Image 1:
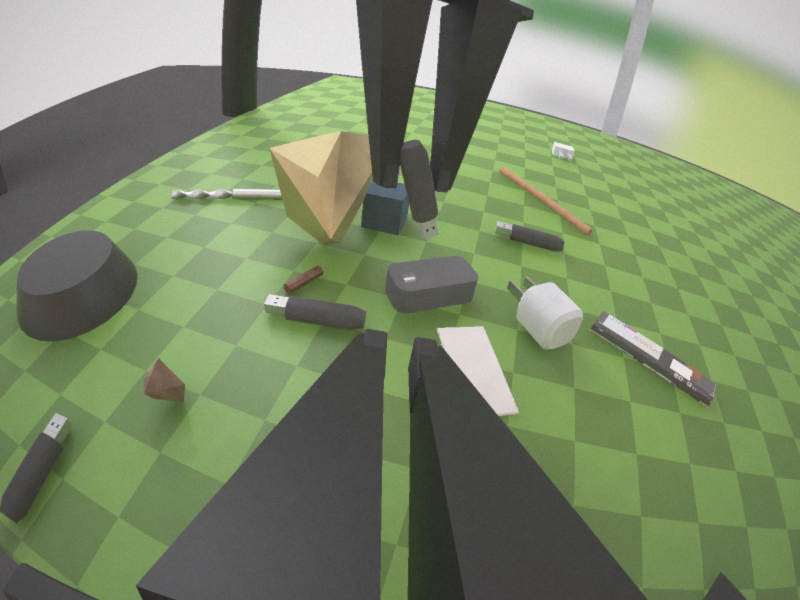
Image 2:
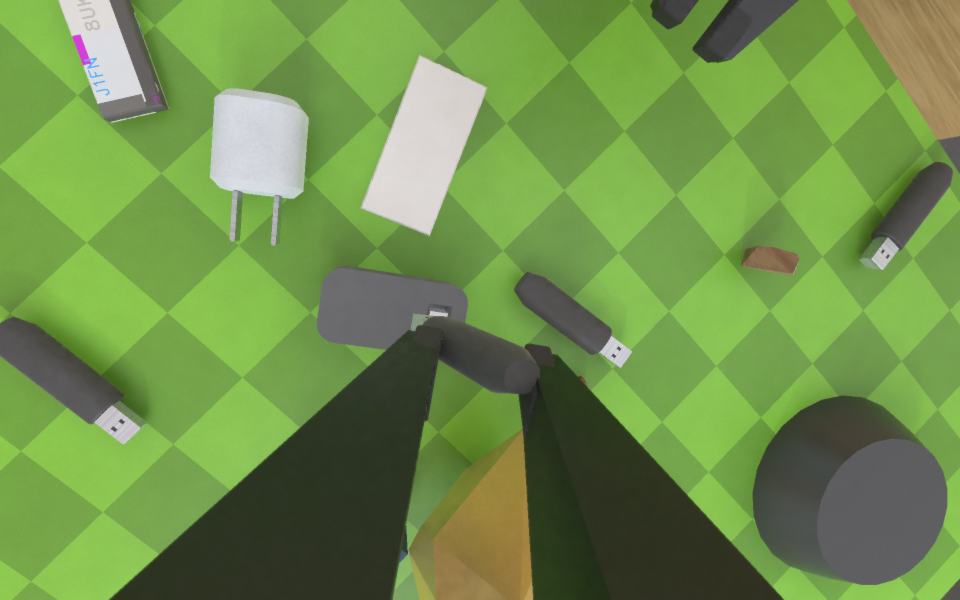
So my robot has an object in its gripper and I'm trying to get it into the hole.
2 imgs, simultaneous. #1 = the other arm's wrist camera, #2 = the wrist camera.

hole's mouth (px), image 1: [409, 277]
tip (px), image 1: [429, 233]
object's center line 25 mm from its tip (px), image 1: [421, 194]
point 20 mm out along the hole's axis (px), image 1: [414, 247]
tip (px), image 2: [423, 326]
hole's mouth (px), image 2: [438, 315]
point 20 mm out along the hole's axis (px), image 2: [444, 325]
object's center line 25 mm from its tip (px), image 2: [461, 345]
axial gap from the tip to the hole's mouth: 2.7 cm
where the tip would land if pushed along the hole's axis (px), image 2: [418, 313]
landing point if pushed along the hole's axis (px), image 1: [421, 275]
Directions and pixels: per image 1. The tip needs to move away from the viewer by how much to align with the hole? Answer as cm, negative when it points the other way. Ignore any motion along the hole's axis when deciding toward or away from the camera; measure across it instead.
-0.4
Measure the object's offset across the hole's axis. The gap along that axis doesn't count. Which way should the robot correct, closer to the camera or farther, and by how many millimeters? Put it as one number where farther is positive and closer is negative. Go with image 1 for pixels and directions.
-4 mm
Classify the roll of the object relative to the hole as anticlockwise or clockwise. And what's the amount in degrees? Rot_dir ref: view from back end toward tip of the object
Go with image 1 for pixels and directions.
0 degrees
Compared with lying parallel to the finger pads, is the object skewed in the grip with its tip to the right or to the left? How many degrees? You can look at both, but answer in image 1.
27 degrees right
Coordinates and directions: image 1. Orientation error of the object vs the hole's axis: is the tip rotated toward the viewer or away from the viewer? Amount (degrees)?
10 degrees away
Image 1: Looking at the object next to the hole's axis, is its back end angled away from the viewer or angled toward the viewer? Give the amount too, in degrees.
10 degrees toward
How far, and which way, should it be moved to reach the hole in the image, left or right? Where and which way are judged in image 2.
7 mm right
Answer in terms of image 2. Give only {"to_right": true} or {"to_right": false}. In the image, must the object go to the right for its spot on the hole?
{"to_right": true}
